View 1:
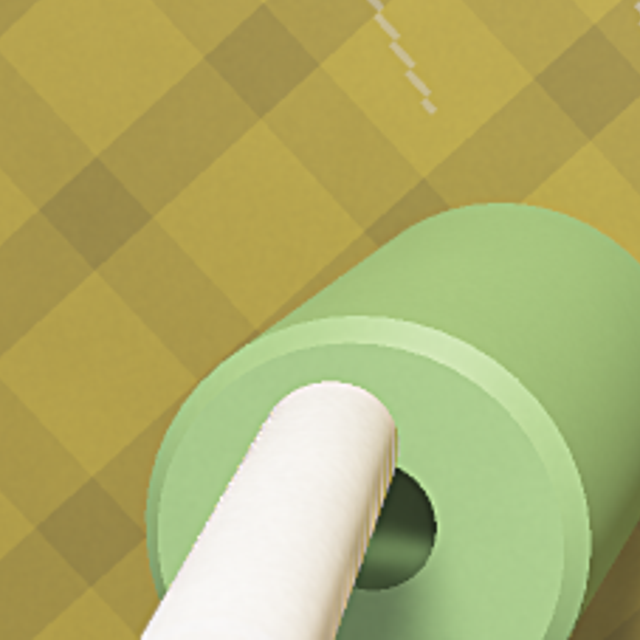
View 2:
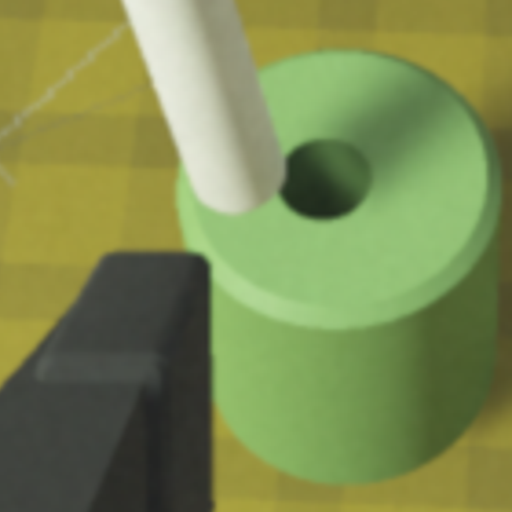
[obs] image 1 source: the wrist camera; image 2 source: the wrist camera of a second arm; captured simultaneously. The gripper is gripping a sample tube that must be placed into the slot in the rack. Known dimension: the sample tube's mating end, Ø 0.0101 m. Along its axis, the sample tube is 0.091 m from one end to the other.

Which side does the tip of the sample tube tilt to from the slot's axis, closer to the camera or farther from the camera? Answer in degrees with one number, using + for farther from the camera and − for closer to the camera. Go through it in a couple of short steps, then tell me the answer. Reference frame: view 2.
If it were straight, the sample tube would be seen about 31° from end-on
It's seen about 41° from end-on
Its back end leans 41 - 31 = 10° farther from the camera, so its tip points closer to the camera
Answer: -10

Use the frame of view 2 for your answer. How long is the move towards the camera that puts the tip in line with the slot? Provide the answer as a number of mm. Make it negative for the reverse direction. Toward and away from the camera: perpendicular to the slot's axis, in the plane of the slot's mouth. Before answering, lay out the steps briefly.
View 2: tip at (241, 179), slot at (323, 179)
View 1: tip at (331, 444), slot at (370, 525)
Let g be the gap along the axis, d the offset away from view 2's camera, and s the offset to the right in view 2
s ≈ -8.9 mm
In view 2 it looks 0.7 mm out along the axis: 0.51 g + 0.86 d + 0.03 s = 0.7
In view 1 it looks -6.2 mm across the axis (right is positive): 1.0 d + 0.07 s = -6.2
Solving: g = 11.3 mm, d = -5.6 mm
Answer: -5.6

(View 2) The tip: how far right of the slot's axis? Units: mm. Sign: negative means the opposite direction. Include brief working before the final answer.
Tip at (241, 179), slot at (323, 179)
Gap along the axis ≈ 11.1 mm
Pushed straight in, it lands at (248, 231)
Its miss has a component of 80.6 px left
Scale that way ≈ 9.07 px/mm
Offset = 80.6 / 9.07 = 8.9 mm
Answer: -8.9

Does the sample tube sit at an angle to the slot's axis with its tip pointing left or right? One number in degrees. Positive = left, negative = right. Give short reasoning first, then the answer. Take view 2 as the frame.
Tip at (241, 179)
20 mm back along its center line: (198, 55)
If it were straight, that would be at (227, 76)
The difference has a component of 27.1 px left
At about 10.08 px/mm, that's 27.1 / 10.08 = 2.7 mm
Its back end leans asin(2.7 / 20) = 8° that way, so its tip points right
Answer: -8
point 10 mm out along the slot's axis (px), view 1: (325, 573)
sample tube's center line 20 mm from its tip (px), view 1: (287, 539)
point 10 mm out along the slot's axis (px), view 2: (320, 131)
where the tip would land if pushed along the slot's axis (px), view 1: (380, 398)

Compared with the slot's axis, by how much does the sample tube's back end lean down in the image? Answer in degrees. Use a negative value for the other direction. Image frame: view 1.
-1

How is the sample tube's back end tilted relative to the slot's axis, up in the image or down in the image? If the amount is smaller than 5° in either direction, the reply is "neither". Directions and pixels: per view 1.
neither
